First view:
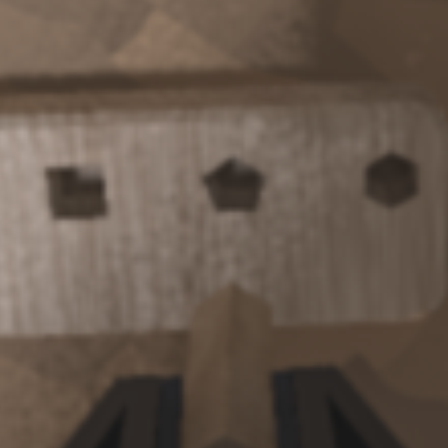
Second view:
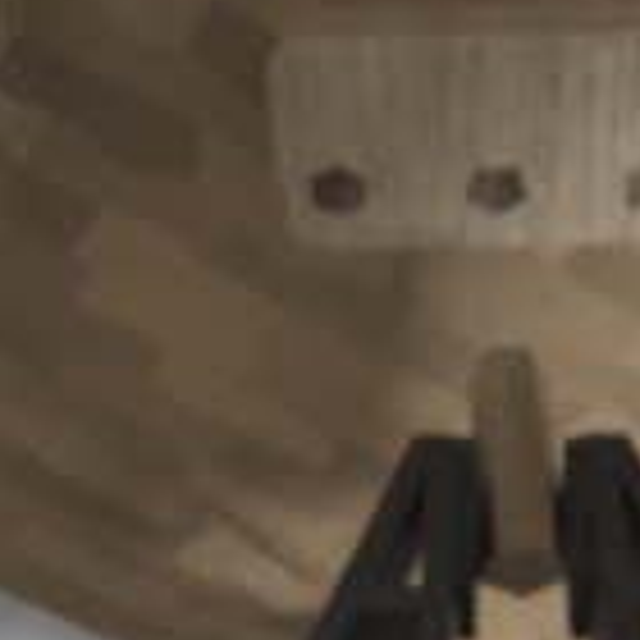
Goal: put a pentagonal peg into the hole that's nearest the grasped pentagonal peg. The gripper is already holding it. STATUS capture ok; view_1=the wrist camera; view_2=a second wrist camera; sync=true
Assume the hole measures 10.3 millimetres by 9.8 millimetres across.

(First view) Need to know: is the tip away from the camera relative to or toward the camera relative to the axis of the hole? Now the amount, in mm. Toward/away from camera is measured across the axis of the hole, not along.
away, 0.4 mm
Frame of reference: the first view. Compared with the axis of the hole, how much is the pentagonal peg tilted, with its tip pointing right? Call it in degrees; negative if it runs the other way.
0.0
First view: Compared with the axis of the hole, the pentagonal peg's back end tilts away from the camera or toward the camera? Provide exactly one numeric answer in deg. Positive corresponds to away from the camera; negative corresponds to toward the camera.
0.0
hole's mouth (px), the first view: (234, 186)
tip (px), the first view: (233, 318)
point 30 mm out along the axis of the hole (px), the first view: (230, 271)
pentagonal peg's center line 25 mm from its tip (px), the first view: (229, 434)
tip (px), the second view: (507, 371)
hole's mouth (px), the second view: (496, 189)
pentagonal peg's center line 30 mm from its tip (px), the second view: (523, 554)
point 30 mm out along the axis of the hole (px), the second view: (507, 312)
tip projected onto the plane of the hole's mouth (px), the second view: (492, 187)
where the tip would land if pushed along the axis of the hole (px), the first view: (239, 189)
